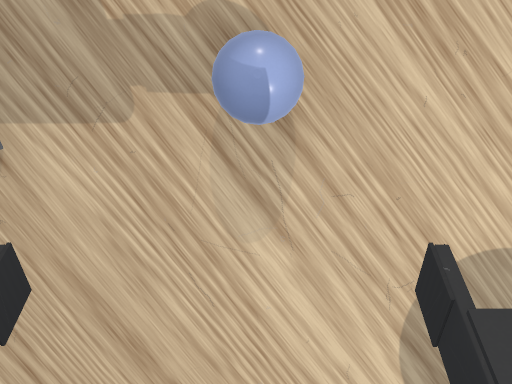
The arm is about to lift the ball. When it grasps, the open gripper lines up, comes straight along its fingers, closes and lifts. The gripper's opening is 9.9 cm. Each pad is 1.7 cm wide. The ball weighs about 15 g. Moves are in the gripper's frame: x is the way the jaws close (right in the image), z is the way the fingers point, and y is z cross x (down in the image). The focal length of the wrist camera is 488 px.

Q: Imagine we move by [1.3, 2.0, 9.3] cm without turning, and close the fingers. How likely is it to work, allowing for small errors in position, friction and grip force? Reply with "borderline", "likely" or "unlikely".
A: unlikely

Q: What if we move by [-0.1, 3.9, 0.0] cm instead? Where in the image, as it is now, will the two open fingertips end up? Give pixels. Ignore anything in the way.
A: [59, 357] and [391, 358]

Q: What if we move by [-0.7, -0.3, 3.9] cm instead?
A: [45, 164] and [367, 164]
